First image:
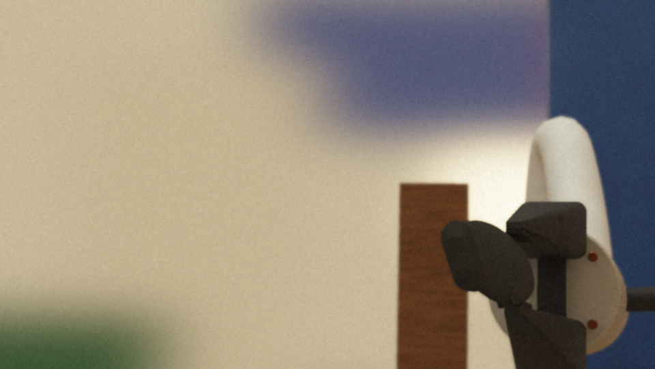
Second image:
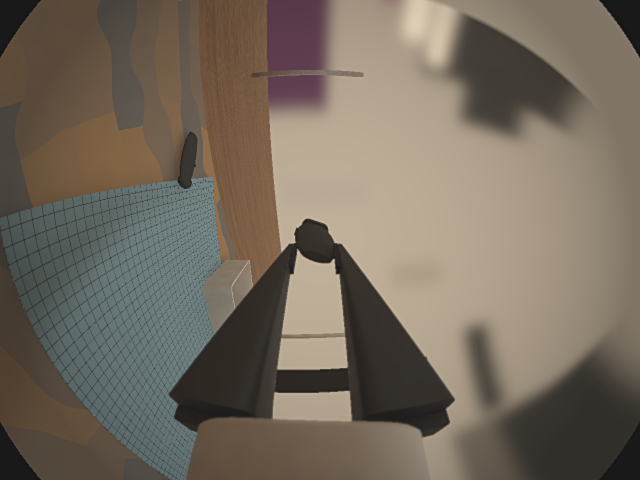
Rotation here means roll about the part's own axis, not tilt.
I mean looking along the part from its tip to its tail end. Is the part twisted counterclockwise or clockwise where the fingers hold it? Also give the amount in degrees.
Counterclockwise, 20°
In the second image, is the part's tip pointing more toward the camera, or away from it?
Away
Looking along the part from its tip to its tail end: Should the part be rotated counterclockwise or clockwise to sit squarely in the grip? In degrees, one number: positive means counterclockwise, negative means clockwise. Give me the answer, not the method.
-20
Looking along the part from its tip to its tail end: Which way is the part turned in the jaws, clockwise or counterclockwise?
Counterclockwise
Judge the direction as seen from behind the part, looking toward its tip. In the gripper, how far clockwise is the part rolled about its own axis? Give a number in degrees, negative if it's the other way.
20
